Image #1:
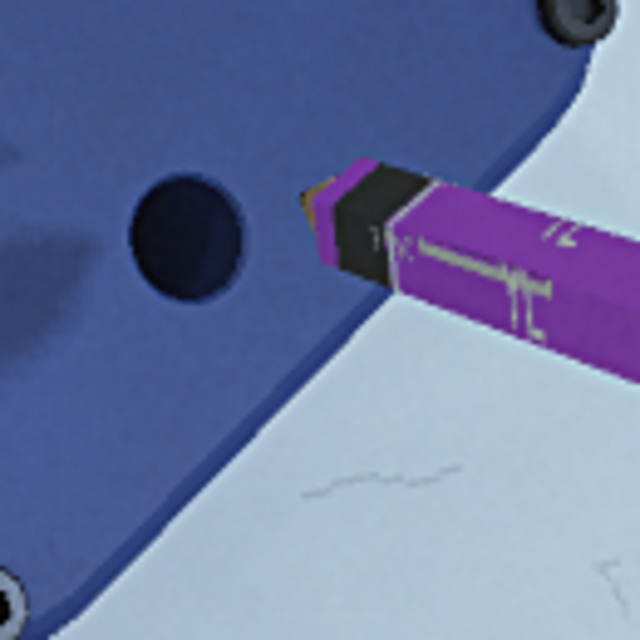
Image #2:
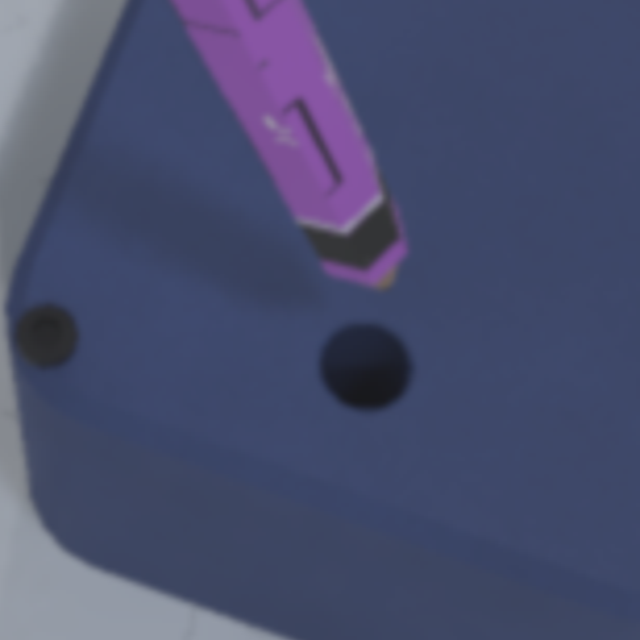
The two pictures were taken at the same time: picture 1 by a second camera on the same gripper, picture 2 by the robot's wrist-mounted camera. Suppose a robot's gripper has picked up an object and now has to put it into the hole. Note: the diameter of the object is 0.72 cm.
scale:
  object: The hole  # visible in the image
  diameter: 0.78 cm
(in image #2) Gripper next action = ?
Swing the object's rear end 14.8° to the right and 5.8° further from the camera, pivoting on its leading end. Move the object 0.8 mm nearer to the camera. Then guide it straight in.
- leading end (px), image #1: (304, 198)
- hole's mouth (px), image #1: (189, 238)
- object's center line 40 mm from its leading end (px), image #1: (593, 297)
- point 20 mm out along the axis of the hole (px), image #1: (340, 197)
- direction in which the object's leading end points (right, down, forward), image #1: [-0.23, -0.26, 0.94]
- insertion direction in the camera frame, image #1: [-0.35, -0.01, 0.94]
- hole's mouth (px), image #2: (365, 365)
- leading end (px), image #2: (385, 286)
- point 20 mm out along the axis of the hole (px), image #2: (390, 281)
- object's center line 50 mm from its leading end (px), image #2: (241, 7)
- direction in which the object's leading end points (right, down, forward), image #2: [0.27, 0.45, 0.85]
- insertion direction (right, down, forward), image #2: [-0.01, 0.48, 0.88]
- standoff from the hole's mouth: 16.9 mm
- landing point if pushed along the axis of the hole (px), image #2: (365, 356)
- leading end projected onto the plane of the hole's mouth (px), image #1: (178, 232)
